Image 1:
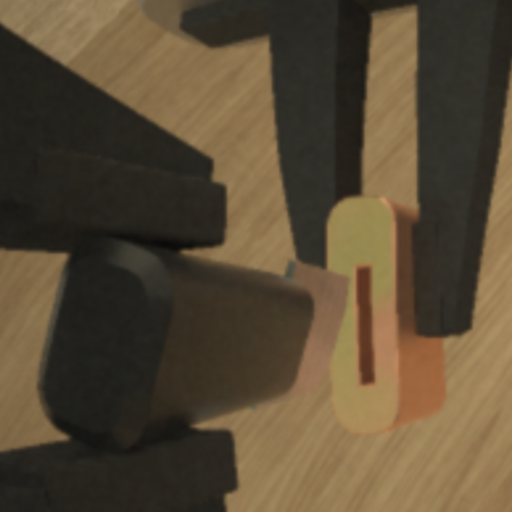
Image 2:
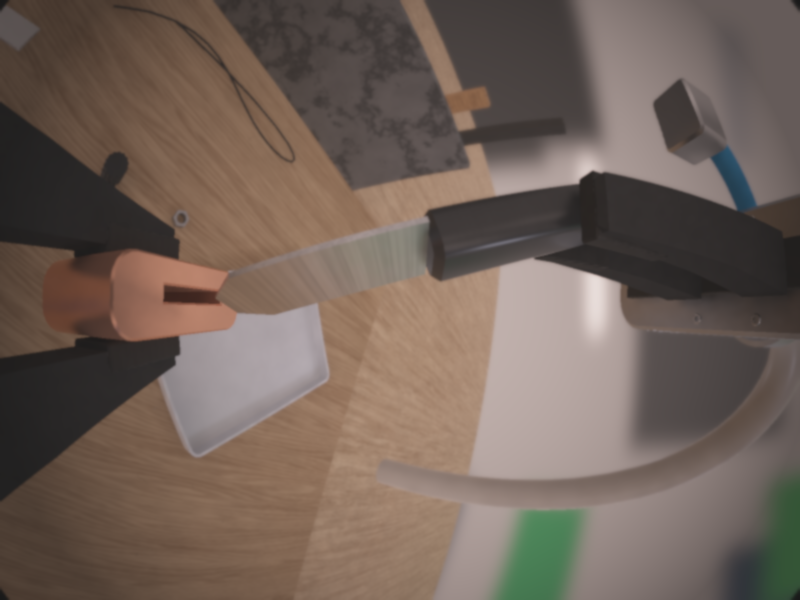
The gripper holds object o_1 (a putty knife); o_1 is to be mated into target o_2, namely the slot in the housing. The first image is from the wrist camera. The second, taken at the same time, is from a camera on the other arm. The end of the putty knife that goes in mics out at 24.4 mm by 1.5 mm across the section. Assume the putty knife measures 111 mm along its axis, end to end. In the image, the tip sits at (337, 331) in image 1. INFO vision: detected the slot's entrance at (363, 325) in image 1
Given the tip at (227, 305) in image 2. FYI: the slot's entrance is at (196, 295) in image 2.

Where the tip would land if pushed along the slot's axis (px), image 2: (198, 304)

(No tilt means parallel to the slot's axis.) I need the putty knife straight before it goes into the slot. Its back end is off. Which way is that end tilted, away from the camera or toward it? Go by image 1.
Toward the camera.

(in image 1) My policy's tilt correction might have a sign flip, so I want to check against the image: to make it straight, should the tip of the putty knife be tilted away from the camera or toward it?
The tip should be tilted toward the camera.
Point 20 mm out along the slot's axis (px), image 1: (324, 327)
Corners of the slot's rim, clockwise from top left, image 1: (355, 267), (369, 266), (373, 384), (359, 385)

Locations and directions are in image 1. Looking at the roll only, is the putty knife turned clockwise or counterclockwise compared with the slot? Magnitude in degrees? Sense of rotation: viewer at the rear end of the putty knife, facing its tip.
19.9° clockwise

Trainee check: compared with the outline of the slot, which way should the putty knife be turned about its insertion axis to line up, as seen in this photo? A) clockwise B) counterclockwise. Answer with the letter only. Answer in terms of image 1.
B

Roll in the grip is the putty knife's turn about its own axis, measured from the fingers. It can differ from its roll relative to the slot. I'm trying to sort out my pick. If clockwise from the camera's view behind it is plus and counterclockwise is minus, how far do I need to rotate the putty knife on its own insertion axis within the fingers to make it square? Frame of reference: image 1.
-19.8°

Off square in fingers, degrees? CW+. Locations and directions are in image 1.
+19.8°
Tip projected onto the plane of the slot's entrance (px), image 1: (355, 330)
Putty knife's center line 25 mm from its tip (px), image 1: (310, 333)
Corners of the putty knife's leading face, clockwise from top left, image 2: (215, 295), (237, 310), (237, 313), (215, 298)

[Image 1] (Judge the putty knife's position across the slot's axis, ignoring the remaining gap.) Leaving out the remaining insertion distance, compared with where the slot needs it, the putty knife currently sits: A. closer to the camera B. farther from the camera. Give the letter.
B

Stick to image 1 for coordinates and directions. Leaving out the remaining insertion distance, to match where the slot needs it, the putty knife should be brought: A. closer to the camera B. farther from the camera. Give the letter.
A
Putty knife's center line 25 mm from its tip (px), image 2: (317, 277)

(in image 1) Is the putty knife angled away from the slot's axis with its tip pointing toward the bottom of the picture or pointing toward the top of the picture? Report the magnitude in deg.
0.0°

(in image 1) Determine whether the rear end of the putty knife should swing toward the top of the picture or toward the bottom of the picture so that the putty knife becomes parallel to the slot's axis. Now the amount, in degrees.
0.0°
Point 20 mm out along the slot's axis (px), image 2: (263, 295)
